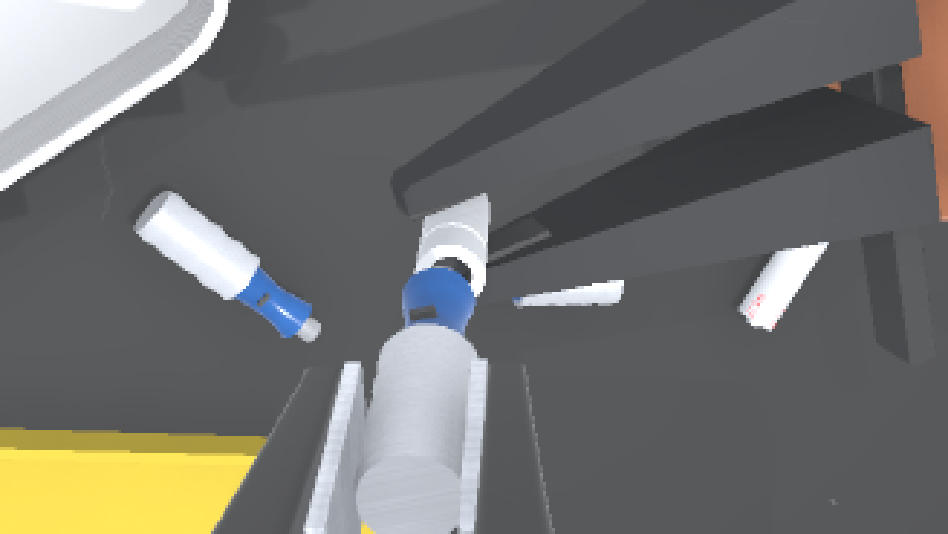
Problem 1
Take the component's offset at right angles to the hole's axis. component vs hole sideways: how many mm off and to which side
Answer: 1.2 mm, left
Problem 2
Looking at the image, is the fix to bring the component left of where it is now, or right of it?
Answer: The fix is to bring it right.
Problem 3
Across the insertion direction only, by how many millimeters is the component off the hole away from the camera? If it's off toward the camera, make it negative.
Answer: -2.6 mm
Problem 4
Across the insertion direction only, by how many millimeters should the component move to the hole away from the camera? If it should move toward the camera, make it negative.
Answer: +2.6 mm
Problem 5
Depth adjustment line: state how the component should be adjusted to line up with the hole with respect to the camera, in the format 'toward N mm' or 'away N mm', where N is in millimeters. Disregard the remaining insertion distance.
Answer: away 2.6 mm
